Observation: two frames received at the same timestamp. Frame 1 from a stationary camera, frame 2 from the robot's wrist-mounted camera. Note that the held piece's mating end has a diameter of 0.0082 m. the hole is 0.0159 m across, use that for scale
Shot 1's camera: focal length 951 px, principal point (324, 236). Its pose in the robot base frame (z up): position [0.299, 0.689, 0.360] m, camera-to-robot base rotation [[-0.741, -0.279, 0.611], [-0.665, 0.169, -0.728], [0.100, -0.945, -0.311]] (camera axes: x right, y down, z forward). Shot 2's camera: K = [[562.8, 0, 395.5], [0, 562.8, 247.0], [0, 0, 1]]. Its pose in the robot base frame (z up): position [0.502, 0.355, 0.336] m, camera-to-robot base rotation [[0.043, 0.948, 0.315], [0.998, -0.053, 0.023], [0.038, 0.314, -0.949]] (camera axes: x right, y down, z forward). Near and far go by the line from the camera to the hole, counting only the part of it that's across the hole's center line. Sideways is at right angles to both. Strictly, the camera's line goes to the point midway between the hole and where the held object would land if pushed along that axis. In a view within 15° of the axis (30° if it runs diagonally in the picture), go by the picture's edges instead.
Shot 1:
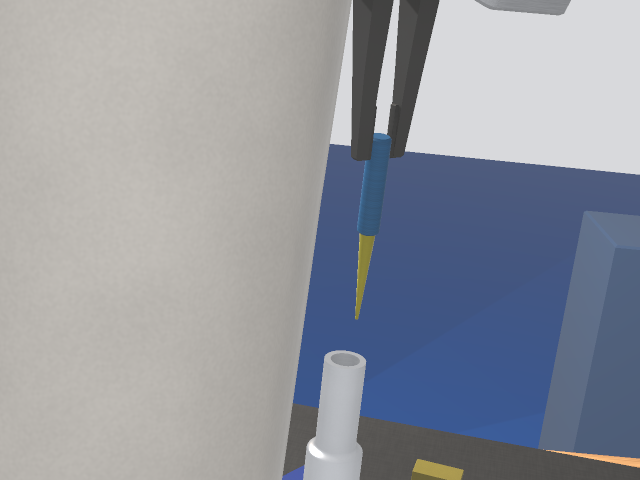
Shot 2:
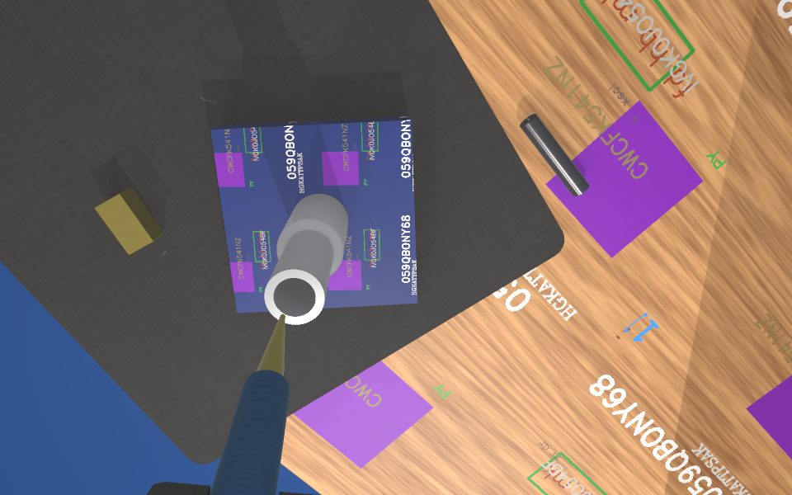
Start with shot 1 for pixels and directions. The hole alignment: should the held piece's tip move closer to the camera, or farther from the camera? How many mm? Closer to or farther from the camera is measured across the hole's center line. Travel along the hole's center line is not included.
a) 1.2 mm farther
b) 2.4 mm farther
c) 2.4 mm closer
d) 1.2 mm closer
b

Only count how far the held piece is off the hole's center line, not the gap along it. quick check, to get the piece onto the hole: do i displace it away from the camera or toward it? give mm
away from the camera, 2.4 mm

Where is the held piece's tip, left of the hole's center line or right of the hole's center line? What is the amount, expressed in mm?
right, 3.4 mm

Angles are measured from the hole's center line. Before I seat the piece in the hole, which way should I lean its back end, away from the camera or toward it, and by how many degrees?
Away from the camera, by 6 degrees.

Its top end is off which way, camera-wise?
Toward the camera.
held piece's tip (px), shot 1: (356, 318)
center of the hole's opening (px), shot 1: (345, 359)
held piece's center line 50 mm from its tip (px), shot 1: (367, 232)
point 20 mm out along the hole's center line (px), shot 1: (349, 325)
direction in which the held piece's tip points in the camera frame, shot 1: [-0.10, 0.91, 0.41]
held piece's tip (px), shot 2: (282, 316)
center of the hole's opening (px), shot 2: (294, 297)
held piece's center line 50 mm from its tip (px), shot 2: (266, 389)
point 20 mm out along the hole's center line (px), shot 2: (286, 320)
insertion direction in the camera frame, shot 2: [-0.04, -0.31, 0.95]
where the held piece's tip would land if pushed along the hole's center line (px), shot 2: (293, 287)
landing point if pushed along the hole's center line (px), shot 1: (351, 362)
